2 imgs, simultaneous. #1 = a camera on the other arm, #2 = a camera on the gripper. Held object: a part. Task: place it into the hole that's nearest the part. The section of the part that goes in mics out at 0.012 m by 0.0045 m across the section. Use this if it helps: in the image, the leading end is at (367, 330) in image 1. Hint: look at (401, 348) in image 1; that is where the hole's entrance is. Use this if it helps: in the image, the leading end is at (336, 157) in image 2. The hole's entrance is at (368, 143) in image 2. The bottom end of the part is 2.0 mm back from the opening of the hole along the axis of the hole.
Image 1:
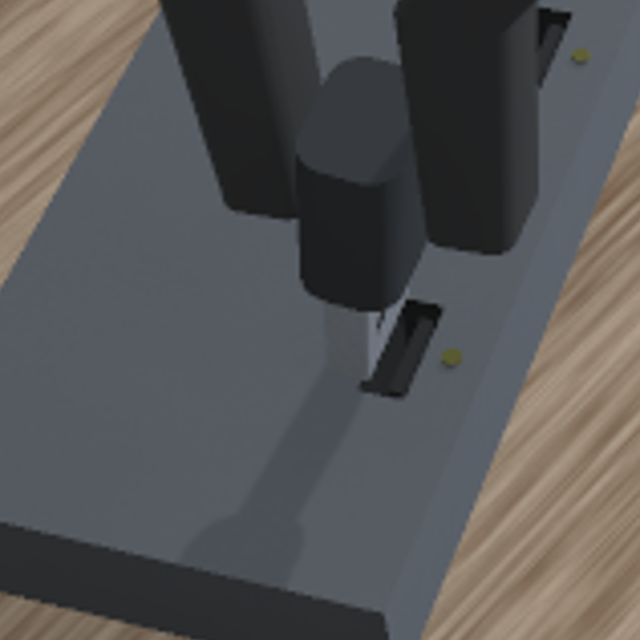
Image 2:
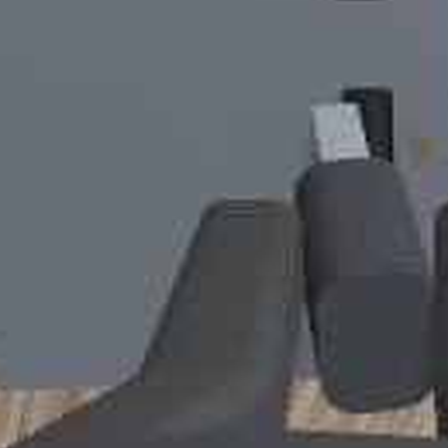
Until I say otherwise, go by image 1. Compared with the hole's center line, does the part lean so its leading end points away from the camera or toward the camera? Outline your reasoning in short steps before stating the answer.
If it were straight, the part would be seen about 40° from end-on
It's seen about 38° from end-on
Its tail end leans 40 - 38 = 2° toward the camera, so its leading end points away from the camera
=> away
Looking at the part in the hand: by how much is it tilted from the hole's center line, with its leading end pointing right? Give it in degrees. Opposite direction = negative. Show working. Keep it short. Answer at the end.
Leading end at (367, 330)
30 mm back along its center line: (366, 123)
If it were straight, that would be at (328, 117)
The difference has a component of 36.5 px right
At about 11.29 px/mm, that's 36.5 / 11.29 = 3.2 mm
Its tail end leans asin(3.2 / 30) = 6° that way, so its leading end points left
=> -6
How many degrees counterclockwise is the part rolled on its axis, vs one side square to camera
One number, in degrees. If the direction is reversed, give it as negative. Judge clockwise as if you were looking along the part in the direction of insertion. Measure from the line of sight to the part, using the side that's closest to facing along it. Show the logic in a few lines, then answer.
Across its leading end, its midline runs from (346, 324) to (389, 337)
Square to the camera, that would run from (344, 330) to (390, 330)
So it's rolled about 20° clockwise
=> -20
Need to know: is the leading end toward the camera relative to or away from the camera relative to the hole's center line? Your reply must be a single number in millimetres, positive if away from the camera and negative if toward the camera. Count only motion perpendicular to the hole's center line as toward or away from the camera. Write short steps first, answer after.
Image 1: leading end at (367, 330), hole at (401, 348)
Image 2: leading end at (336, 157), hole at (368, 143)
Let g be the gap along the axis, d the offset away from image 1's camera, and s the offset to the right in image 1
s ≈ -3.0 mm
In image 1 it looks 2.2 mm out along the axis: 0.63 g + 0.77 d + 0.01 s = 2.2
In image 2 it looks 1.3 mm out along the axis: 0.51 g - 0.76 d - 0.41 s = 1.3
Solving: g = 2.0 mm, d = 1.3 mm
=> 1.3
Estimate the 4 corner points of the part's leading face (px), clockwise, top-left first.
(367, 280), (409, 292), (368, 383), (324, 370)
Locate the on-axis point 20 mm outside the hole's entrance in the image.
(379, 212)
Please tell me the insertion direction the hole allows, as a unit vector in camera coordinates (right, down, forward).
[0.03, 0.58, 0.81]
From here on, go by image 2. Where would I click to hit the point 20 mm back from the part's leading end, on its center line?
(362, 273)
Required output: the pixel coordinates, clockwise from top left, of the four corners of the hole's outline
(340, 88), (391, 87), (395, 195), (347, 197)
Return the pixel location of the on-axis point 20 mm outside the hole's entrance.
(372, 259)
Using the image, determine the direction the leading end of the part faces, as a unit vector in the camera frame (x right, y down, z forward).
[-0.22, -0.63, 0.75]
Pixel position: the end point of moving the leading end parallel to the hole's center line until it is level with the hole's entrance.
(336, 147)
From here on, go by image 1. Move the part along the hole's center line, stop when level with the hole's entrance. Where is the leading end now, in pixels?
(370, 343)
